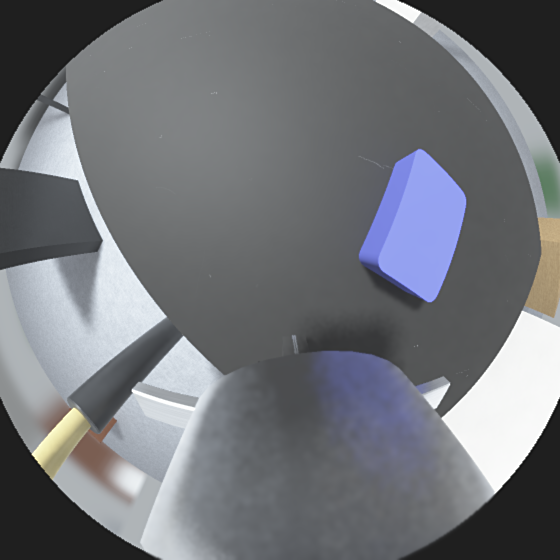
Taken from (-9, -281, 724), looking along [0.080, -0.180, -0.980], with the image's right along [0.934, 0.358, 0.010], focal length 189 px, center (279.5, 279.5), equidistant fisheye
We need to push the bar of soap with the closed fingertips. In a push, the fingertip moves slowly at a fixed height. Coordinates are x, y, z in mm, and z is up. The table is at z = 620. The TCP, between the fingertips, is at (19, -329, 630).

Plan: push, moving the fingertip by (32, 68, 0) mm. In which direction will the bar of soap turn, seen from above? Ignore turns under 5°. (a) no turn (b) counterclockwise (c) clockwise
a

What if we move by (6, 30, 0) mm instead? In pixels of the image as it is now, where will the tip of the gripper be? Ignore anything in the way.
(325, 298)

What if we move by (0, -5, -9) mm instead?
(289, 342)

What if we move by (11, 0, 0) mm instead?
(310, 348)

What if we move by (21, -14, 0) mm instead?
(315, 369)
